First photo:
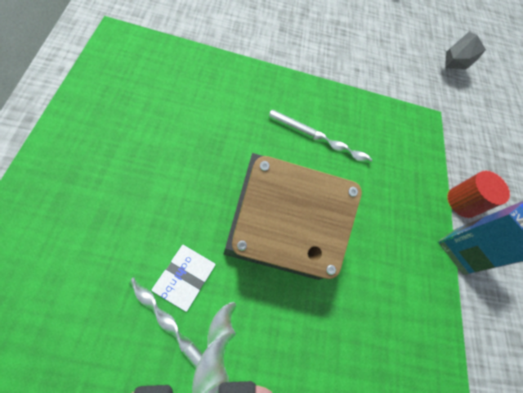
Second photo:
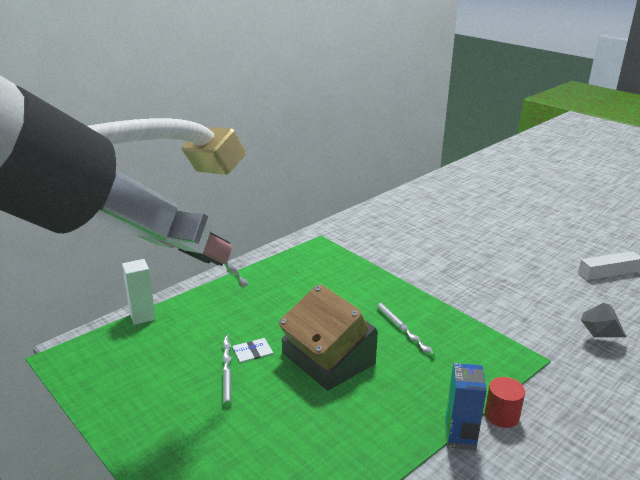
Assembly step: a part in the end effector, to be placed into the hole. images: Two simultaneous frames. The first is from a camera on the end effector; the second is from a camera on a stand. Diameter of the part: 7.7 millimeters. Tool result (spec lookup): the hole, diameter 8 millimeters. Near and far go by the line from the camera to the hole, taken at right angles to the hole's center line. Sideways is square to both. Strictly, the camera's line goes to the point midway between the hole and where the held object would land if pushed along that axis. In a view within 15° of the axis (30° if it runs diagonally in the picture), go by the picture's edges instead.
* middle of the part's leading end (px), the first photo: (227, 311)
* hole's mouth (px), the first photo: (314, 253)
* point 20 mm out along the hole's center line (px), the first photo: (325, 261)
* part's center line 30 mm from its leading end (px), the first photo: (213, 370)
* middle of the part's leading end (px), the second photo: (244, 286)
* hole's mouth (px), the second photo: (316, 337)
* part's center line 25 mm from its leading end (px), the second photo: (229, 267)
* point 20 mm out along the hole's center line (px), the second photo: (308, 324)
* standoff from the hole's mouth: 62.4 mm
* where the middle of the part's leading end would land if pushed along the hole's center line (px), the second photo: (273, 329)
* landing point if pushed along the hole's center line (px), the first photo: (232, 265)
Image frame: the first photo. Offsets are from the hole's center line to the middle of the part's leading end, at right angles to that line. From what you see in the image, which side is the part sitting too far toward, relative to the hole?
The left
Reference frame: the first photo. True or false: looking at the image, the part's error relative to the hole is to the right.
False
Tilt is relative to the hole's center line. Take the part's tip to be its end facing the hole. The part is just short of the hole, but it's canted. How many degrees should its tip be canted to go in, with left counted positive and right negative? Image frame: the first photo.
+3°
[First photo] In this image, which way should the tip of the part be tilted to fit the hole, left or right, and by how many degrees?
Left, 3 degrees
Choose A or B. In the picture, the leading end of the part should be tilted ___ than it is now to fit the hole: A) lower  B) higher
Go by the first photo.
A
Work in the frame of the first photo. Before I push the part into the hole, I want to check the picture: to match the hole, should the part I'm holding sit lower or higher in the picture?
higher
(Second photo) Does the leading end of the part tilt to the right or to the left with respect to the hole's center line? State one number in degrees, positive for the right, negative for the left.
+4
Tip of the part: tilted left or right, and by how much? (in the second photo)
Right by 4°
